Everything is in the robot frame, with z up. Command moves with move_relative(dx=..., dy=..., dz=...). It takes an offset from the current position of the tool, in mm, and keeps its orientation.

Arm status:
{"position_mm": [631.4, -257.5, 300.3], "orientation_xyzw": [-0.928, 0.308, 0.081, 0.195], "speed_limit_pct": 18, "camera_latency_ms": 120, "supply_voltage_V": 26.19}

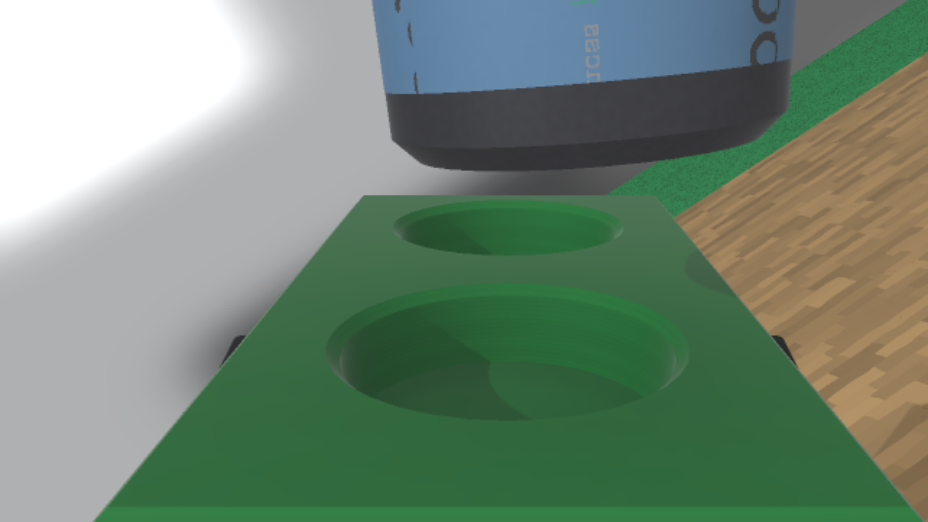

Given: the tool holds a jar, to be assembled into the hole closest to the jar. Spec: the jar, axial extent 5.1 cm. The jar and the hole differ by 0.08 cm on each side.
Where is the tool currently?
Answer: [631.4, -257.5, 300.3]
